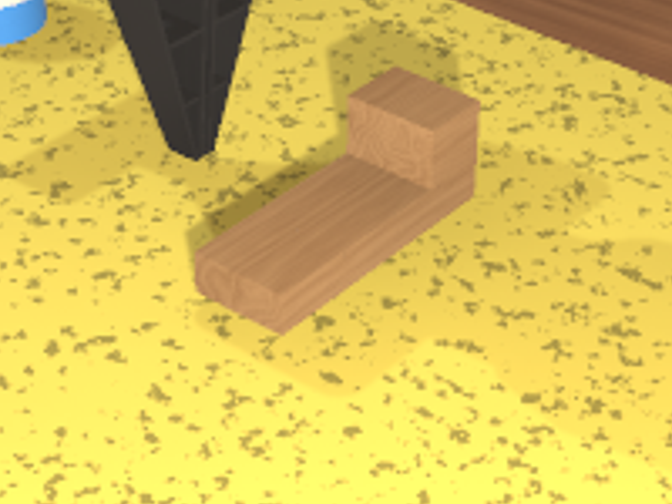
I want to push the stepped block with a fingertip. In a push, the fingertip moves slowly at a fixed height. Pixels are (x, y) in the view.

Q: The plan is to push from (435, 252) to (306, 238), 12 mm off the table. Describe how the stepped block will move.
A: It slides, and turns clockwise by about 25° (seen from above).
